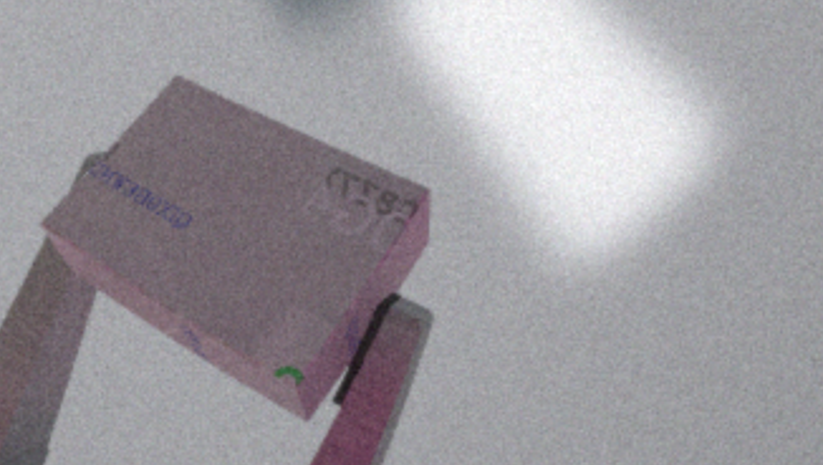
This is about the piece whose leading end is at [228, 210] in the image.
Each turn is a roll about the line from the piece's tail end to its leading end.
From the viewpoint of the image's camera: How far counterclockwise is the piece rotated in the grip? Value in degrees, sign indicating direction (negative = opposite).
-2
